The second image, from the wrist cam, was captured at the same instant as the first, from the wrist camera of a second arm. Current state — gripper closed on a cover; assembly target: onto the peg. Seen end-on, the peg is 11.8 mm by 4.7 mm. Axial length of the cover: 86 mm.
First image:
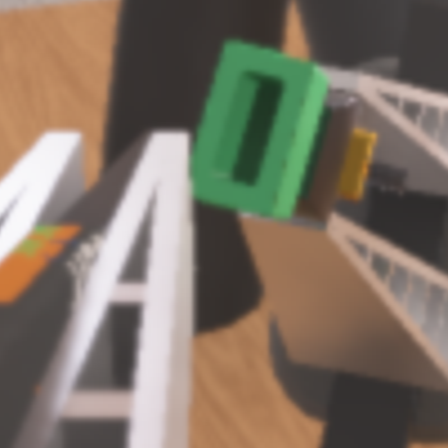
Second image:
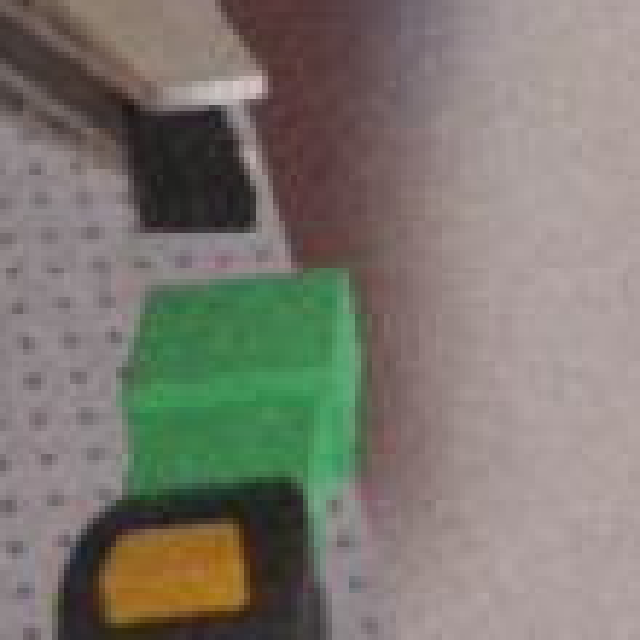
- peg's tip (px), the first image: (165, 190)
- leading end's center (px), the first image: (248, 127)
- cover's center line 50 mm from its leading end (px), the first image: (298, 149)
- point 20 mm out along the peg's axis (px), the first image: (201, 146)
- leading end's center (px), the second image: (254, 328)
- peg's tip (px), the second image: (199, 212)
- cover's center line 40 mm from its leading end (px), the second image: (208, 598)
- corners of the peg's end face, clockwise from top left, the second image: (144, 193), (258, 192), (253, 231), (140, 233)
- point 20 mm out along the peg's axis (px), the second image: (231, 310)
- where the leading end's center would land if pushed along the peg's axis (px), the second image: (204, 180)
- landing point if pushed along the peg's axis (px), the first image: (203, 189)

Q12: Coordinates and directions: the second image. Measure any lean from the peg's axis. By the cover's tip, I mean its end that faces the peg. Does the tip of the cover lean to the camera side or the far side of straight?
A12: It leans to the far side, by 5.9°.

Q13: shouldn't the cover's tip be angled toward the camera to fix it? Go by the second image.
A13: yes

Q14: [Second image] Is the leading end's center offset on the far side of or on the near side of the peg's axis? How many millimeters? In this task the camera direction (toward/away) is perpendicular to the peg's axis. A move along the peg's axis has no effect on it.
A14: near side, 3.5 mm

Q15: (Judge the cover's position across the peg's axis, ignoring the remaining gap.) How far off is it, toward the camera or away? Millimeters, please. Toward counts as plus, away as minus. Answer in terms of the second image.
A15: +3.5 mm

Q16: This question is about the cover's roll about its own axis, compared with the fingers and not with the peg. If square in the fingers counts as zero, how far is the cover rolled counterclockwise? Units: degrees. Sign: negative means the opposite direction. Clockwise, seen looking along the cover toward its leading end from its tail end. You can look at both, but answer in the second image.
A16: +4.0

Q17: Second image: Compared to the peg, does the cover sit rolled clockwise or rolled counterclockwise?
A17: counterclockwise

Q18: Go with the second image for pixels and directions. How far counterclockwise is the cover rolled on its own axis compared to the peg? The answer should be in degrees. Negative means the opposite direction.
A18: +14.1

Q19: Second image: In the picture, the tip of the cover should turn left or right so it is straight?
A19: left

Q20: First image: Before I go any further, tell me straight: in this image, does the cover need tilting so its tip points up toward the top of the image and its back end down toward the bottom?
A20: No

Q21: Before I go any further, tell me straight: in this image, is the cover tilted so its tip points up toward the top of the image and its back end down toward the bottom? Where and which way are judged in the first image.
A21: Yes
